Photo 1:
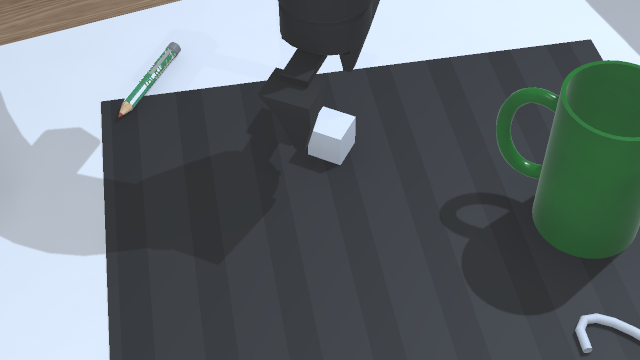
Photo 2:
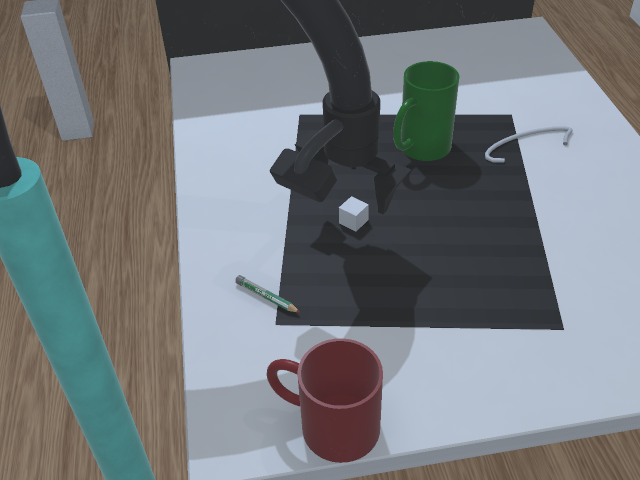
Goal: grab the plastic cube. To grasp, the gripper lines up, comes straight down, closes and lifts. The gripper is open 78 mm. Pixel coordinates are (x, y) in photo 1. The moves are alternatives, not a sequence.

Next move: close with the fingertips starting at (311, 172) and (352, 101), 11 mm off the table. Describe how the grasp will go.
It's held firmly, and lifts cleanly.

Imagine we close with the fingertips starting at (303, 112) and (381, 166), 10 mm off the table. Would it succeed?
Yes

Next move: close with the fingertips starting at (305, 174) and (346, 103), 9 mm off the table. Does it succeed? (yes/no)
yes

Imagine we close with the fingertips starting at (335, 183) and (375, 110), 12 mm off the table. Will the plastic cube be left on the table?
Yes.

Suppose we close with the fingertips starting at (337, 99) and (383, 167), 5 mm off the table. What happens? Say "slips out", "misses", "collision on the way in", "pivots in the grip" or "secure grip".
slips out

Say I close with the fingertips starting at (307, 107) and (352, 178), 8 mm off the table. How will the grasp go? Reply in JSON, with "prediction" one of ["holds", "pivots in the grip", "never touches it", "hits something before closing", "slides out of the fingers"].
{"prediction": "holds"}
